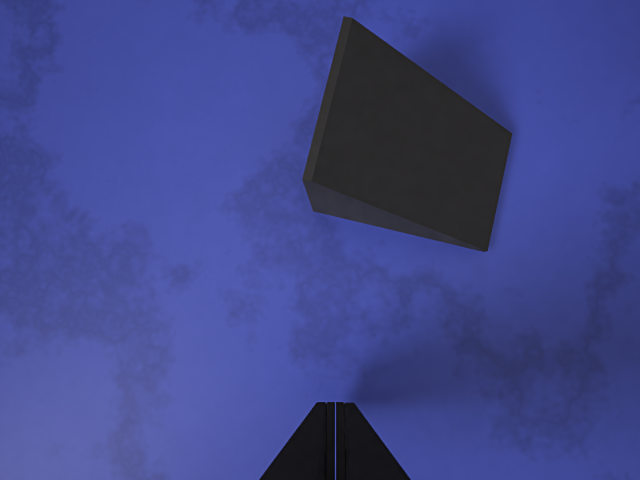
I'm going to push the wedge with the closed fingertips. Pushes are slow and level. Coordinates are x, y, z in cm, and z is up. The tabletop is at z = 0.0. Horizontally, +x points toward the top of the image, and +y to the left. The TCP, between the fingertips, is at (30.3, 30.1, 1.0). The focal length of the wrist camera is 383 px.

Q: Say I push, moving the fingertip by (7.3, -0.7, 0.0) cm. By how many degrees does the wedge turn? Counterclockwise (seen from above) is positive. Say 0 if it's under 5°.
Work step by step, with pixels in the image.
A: The push goes from (335, 418) to (358, 159).
In the image, it goes mostly up.
The center of mass is at (392, 154). Projected to the push's height, it's at (390, 159).
The push's line passes left of the center of mass.
Pushing up, left of the center of mass, turns it clockwise.
Answer: -21

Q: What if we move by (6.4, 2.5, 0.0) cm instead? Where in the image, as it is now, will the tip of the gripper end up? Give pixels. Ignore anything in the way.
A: (248, 190)
